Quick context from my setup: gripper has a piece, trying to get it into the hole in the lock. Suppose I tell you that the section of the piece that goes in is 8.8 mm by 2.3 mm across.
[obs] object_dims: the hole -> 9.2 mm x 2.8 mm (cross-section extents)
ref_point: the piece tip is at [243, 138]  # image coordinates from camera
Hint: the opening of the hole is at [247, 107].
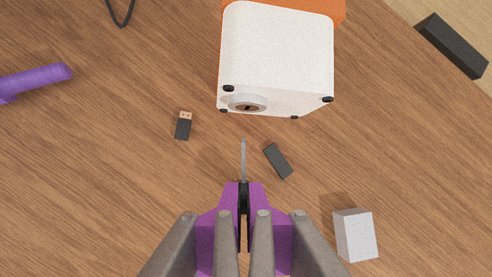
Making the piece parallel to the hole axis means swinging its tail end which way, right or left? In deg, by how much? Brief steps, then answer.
Tip at [243, 138]
30 mm back along its center line: [243, 189]
If it were straight, that would be at [240, 189]
The difference has a component of 3.1 px right
At about 1.72 px/mm, that's 3.1 / 1.72 = 1.8 mm
Its tail end leans asin(1.8 / 30) = 3° that way, so its tip points left
=> left, 3 degrees
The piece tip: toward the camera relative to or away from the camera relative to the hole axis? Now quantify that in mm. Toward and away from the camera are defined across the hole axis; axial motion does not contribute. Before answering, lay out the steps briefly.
Tip at [243, 138], hole at [247, 107]
Gap along the axis ≈ 18.6 mm
Pushed straight in, it lands at [245, 107]
Its miss has a component of 0.1 px toward the camera
Scale that way ≈ 0.45 px/mm
Offset = 0.1 / 0.45 = 0.2 mm
=> toward, 0.2 mm
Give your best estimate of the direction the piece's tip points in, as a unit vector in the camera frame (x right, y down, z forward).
[-0.01, -1.00, 0.07]
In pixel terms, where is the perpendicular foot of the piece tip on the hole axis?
[245, 138]
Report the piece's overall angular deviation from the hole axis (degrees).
4 degrees
